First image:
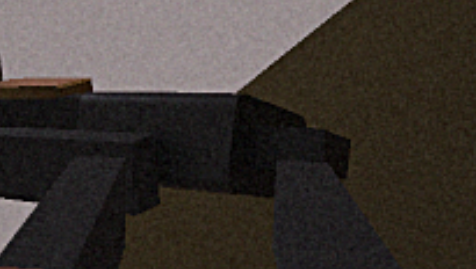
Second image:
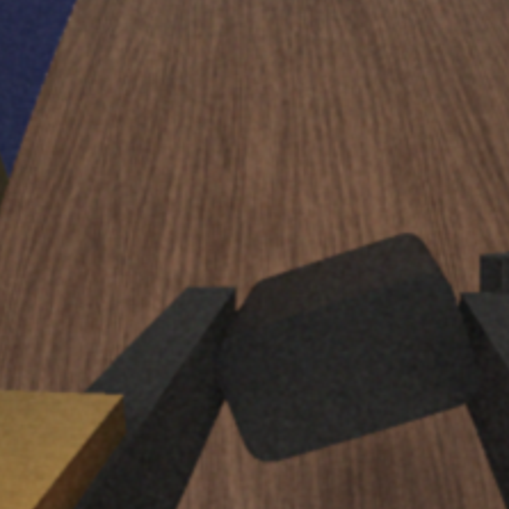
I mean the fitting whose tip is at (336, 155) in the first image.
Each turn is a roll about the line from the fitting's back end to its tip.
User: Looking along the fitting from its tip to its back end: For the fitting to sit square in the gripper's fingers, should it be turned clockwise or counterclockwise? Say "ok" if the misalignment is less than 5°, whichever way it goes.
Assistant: Counterclockwise
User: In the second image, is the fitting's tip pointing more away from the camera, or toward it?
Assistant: Away
